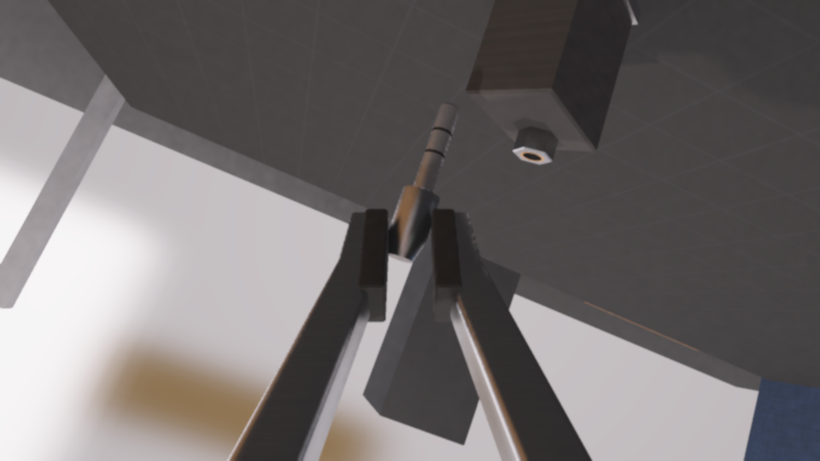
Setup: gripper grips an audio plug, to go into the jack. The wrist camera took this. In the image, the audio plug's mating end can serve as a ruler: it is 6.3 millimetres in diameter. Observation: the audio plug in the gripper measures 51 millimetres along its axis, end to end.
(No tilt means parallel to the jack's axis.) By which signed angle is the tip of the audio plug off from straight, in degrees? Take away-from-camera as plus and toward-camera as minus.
+4°
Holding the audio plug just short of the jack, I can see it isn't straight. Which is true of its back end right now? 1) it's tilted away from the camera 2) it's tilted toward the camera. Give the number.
2
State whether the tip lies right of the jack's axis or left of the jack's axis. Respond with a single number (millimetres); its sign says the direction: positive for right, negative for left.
-30.4
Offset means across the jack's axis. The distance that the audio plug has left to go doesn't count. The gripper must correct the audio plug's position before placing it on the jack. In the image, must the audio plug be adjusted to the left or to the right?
To the right
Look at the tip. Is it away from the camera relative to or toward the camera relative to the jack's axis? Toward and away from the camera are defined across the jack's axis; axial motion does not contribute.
toward
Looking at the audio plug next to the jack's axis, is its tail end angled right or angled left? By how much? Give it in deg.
0 degrees
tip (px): (450, 106)
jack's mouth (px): (532, 156)
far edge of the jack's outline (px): (530, 159)
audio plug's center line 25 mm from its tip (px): (426, 178)
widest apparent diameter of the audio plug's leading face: 14 px
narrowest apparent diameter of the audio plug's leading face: 7 px
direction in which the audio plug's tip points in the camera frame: [0.31, -0.92, 0.22]
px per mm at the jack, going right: 2.9
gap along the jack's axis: 0.3 mm
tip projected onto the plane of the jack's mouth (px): (451, 105)
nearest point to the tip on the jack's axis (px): (531, 157)
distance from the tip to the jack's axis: 38.4 mm
